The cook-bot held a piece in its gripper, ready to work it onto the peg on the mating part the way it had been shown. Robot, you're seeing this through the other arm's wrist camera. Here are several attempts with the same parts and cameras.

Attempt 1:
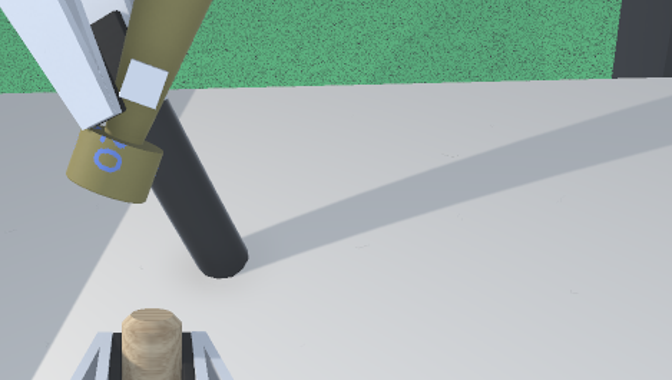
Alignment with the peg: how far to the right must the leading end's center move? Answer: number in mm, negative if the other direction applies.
10.3
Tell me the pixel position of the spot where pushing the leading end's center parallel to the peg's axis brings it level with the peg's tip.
[106, 306]
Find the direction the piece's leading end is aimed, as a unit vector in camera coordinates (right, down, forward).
[-0.34, 0.93, 0.15]

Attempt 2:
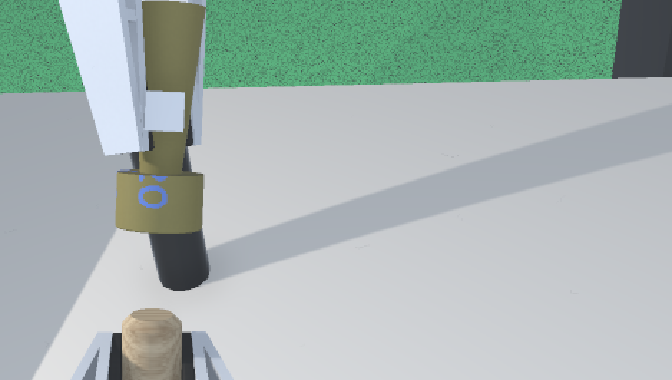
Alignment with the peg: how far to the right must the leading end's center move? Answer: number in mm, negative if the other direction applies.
-1.5
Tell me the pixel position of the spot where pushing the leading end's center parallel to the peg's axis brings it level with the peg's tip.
[158, 313]
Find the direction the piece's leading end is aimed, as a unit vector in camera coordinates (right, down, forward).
[-0.04, 1.00, 0.07]

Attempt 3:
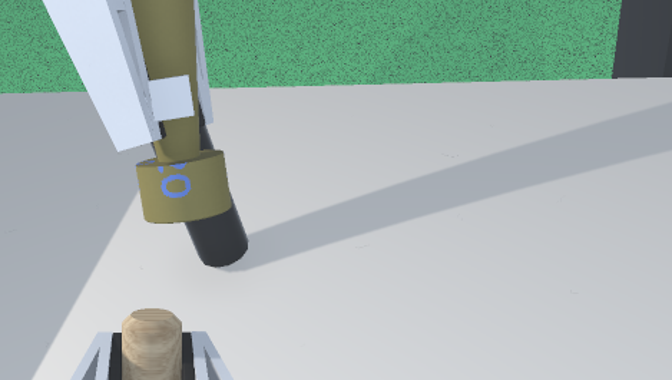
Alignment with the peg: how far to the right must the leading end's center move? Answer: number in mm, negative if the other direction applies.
-8.0
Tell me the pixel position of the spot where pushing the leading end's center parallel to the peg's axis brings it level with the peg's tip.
[187, 317]
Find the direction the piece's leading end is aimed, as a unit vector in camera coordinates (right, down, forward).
[0.15, 0.98, 0.13]

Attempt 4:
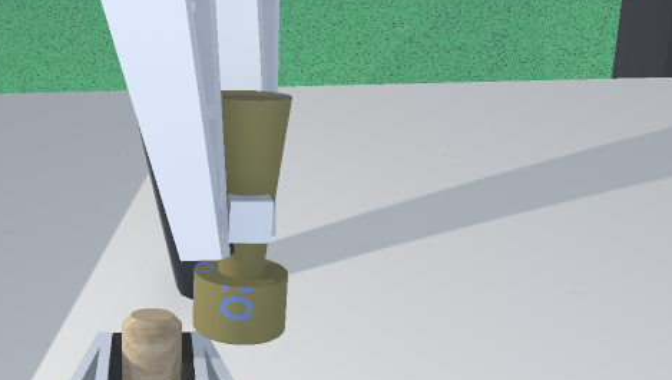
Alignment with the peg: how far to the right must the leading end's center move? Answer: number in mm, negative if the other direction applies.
-18.8
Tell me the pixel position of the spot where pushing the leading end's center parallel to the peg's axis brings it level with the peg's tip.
[238, 331]
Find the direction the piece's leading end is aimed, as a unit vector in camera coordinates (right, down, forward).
[-0.02, 0.98, 0.21]

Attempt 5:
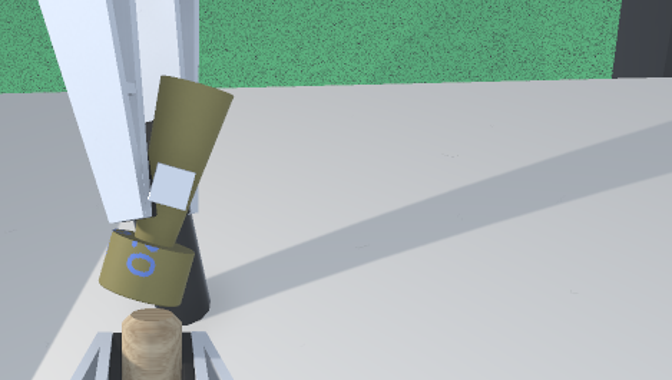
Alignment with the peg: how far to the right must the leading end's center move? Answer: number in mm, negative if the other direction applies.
2.8
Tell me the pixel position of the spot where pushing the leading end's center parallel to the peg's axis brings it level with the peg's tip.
[139, 312]
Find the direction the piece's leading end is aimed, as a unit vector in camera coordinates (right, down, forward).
[-0.27, 0.96, 0.02]

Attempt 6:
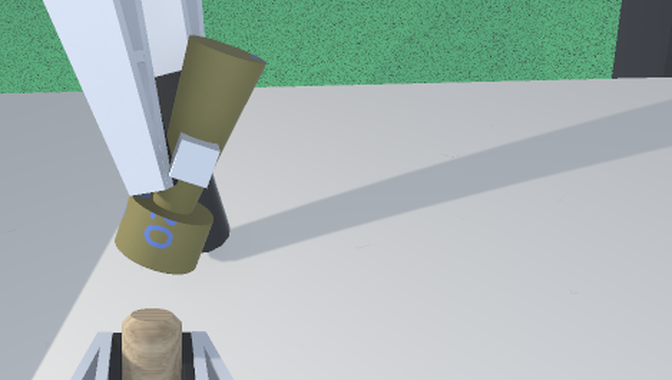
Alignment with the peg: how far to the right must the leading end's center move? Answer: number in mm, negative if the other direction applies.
-0.8
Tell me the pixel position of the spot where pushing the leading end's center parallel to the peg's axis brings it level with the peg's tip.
[155, 311]
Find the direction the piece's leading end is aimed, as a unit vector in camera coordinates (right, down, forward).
[-0.32, 0.91, 0.28]

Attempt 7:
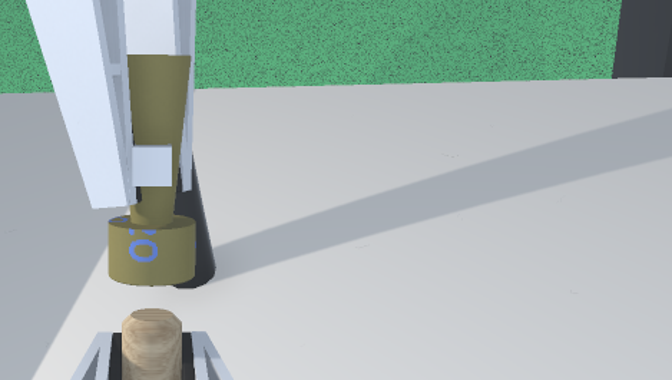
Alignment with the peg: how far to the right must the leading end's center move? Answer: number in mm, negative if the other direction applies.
0.0
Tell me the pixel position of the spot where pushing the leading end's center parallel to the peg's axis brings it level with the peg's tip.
[151, 314]
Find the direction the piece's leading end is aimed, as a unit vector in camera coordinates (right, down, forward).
[0.00, 0.99, 0.12]

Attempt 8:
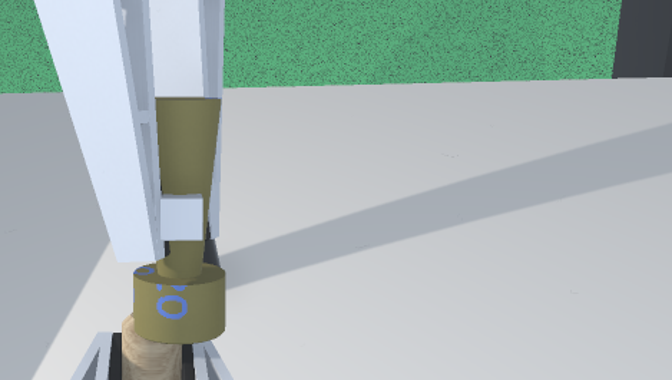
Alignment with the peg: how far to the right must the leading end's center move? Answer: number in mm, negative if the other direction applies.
-6.0
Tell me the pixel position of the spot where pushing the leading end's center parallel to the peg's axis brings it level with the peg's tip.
[179, 329]
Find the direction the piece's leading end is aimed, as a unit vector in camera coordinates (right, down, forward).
[0.00, 0.99, 0.13]
